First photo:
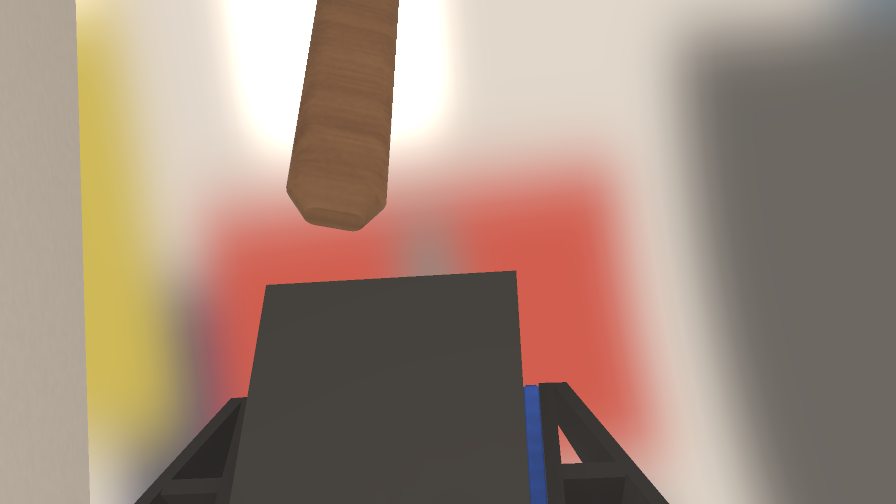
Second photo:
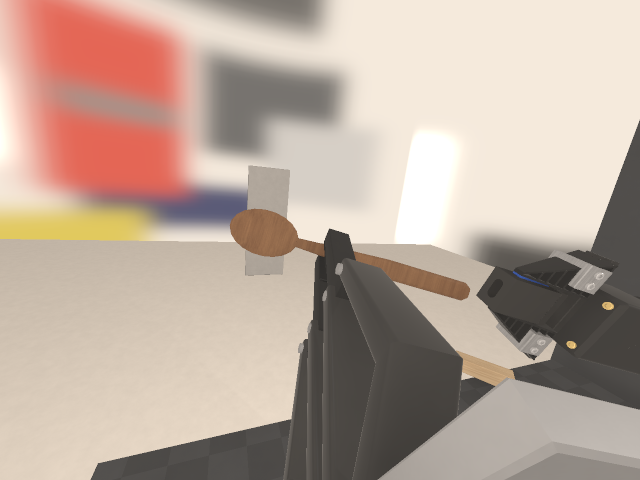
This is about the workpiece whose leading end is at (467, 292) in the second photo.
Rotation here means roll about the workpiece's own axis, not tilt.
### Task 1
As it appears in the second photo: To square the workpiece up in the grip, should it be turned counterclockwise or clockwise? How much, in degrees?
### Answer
Clockwise, 29.0 deg
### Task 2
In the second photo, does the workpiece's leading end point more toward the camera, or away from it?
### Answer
Away
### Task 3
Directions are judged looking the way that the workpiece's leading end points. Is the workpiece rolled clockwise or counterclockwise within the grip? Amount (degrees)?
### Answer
Counterclockwise, 29.0 deg
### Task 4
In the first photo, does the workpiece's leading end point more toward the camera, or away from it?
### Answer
Toward
